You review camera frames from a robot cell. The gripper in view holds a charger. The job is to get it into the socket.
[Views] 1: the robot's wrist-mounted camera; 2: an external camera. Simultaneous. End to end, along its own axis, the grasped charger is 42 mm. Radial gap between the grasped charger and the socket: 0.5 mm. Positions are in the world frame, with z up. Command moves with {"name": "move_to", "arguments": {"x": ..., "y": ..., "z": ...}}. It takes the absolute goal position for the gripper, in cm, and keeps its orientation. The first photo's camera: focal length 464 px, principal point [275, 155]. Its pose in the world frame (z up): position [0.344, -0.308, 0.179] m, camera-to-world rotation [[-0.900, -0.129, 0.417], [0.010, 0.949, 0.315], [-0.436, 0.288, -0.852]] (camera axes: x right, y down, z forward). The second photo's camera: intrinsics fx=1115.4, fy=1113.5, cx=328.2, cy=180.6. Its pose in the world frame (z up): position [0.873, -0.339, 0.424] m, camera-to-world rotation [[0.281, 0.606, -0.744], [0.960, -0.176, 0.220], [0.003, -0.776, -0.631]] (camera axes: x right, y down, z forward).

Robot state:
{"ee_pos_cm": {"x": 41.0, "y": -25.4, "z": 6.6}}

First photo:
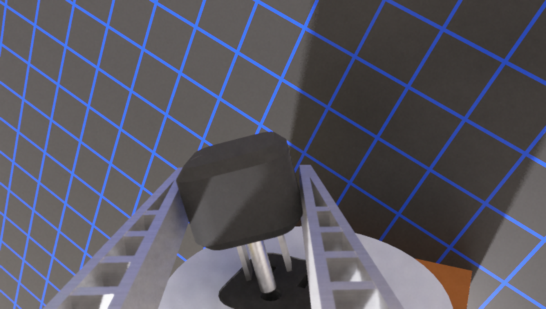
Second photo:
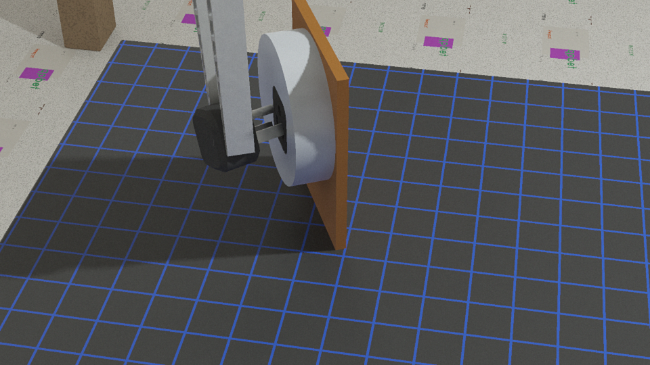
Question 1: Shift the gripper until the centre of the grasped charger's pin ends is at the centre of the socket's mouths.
{"name": "move_to", "arguments": {"x": 40.8, "y": -25.1, "z": 6.3}}
